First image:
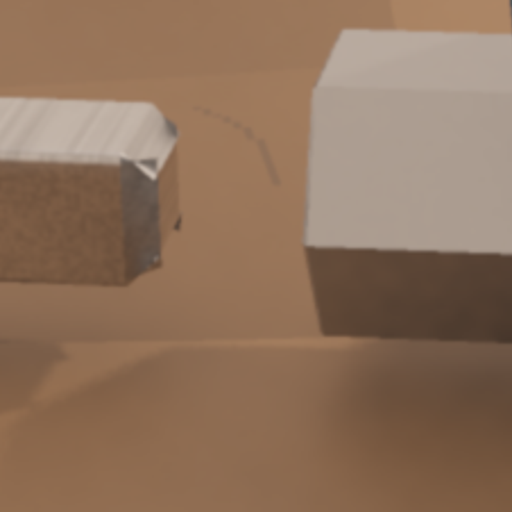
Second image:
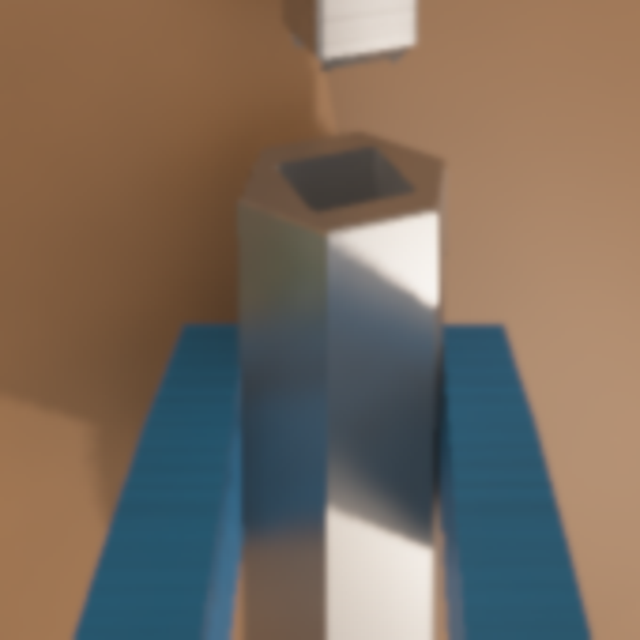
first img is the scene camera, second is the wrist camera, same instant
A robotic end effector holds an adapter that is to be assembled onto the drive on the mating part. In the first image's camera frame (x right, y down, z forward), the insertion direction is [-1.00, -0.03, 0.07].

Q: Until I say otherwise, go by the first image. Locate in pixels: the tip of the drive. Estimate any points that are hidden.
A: [168, 195]

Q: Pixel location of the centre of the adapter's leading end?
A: [329, 181]

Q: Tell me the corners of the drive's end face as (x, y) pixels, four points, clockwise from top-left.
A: [179, 118], [183, 224], [157, 274], [153, 164]

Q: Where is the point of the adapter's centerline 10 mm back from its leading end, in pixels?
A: [481, 186]

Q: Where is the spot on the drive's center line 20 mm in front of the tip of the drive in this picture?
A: [468, 207]

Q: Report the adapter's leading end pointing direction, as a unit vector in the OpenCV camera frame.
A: [-1.00, -0.03, 0.07]

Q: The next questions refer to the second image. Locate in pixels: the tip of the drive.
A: [348, 52]

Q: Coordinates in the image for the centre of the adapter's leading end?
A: [345, 178]

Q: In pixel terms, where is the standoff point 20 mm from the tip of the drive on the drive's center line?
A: [347, 258]

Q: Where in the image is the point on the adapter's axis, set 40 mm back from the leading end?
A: [344, 571]

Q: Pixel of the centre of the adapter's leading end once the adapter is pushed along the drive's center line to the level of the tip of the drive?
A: [345, 62]

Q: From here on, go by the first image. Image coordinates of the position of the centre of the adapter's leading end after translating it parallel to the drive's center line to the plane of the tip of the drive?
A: [164, 174]

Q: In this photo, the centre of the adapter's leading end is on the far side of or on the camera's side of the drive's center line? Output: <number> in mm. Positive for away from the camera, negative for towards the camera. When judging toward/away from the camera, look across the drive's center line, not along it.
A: -1.7

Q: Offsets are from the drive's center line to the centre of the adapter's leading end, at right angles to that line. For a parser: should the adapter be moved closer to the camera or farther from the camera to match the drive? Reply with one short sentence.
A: It should be moved farther from the camera.

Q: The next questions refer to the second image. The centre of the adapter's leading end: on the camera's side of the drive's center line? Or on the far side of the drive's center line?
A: camera's side

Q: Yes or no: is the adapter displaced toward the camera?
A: Yes
